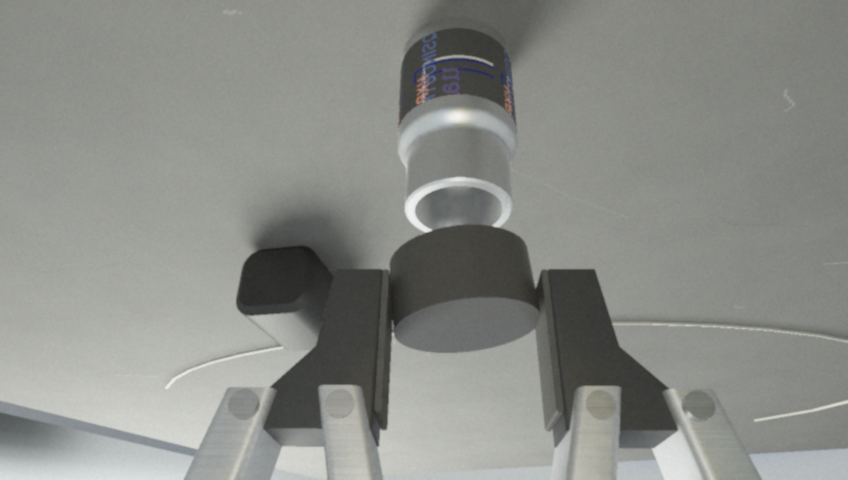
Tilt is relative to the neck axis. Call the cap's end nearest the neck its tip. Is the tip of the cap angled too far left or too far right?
Too far left
